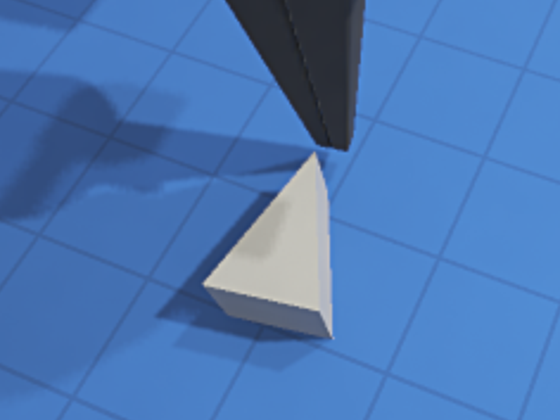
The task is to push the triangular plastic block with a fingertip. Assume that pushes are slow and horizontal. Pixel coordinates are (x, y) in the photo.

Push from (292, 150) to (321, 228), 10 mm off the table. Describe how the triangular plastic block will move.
It slides, and turns clockwise by about 35° (seen from above).
